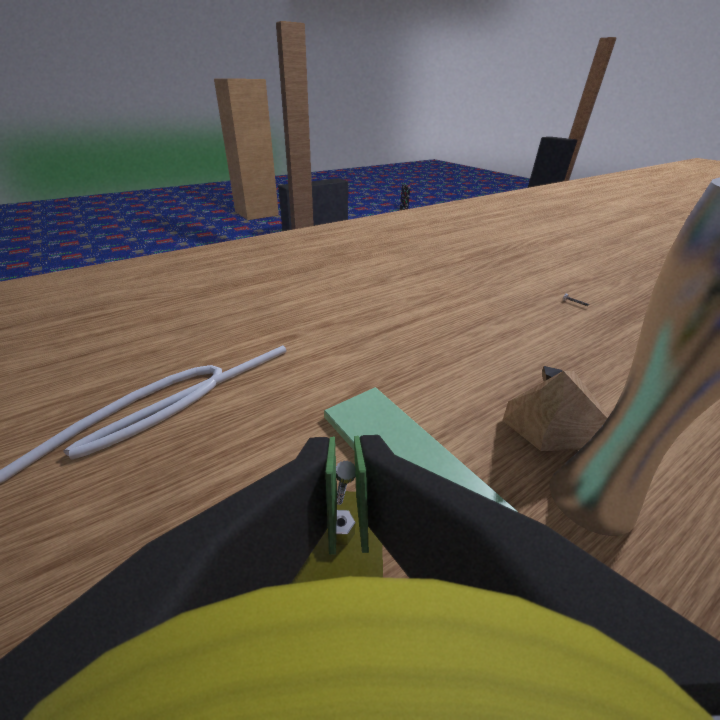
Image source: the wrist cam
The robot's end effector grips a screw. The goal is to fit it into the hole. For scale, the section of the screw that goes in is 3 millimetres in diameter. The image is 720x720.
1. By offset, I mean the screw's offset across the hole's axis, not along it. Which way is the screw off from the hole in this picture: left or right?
left
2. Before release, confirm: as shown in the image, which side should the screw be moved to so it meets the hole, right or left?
Right
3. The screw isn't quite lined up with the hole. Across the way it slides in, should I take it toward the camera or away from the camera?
toward
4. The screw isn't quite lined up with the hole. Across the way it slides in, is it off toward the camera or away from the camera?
away
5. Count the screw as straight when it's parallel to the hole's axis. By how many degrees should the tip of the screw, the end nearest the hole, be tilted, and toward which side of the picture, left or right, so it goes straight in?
6° to the right
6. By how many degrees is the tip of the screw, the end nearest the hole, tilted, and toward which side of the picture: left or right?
6° to the left
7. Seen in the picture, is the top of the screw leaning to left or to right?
right
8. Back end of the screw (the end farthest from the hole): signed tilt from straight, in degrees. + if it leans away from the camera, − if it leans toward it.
-8°
